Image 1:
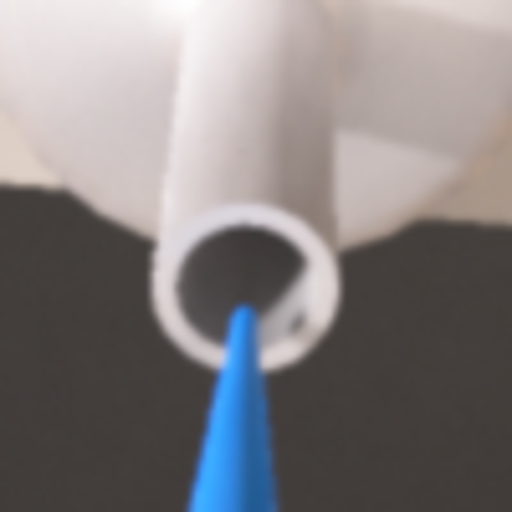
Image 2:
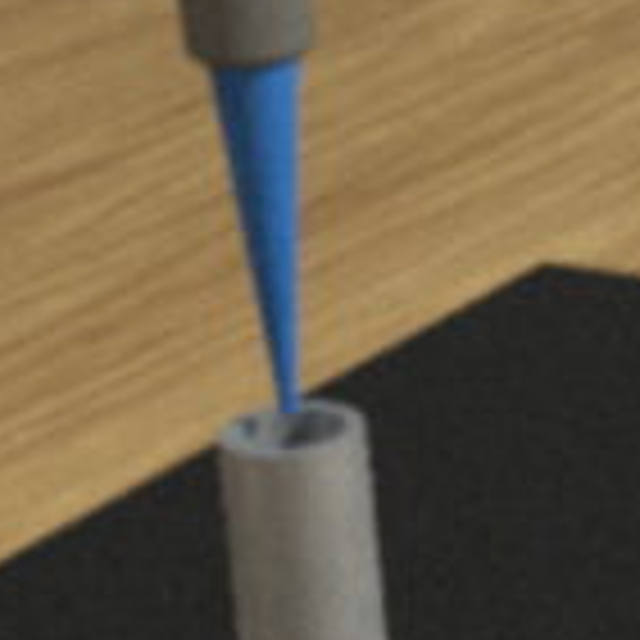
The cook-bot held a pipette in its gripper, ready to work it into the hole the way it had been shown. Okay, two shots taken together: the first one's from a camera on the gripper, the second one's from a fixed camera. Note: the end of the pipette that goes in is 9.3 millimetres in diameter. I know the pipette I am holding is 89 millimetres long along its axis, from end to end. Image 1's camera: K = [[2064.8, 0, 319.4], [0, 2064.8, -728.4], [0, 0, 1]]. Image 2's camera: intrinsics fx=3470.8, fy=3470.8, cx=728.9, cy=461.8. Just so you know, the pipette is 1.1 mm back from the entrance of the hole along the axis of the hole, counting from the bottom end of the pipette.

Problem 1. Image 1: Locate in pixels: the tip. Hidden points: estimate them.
[245, 318]

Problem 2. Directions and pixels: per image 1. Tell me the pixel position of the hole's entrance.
[245, 288]

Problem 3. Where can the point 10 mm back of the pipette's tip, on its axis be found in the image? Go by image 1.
[240, 402]

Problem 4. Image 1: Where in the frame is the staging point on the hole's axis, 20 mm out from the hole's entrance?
[234, 463]

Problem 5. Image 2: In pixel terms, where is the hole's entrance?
[291, 428]

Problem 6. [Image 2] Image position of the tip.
[289, 411]

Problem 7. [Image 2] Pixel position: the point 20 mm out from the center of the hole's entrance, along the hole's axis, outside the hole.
[271, 245]

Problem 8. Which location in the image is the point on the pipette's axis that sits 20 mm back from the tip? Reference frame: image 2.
[270, 229]

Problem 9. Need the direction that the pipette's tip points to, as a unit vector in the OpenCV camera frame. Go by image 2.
[0.05, 0.93, 0.37]

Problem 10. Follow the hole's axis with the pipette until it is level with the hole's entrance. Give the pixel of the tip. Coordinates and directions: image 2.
[290, 421]

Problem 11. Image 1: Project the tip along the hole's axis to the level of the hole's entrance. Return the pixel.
[246, 309]

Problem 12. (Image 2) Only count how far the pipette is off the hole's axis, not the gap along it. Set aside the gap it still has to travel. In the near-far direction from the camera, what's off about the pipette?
It's too far from the camera.

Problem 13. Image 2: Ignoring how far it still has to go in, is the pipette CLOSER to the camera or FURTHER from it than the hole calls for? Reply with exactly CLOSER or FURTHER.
FURTHER

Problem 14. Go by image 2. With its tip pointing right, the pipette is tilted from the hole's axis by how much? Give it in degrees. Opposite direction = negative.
0

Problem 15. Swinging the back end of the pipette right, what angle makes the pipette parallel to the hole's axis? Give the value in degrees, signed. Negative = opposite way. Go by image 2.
0
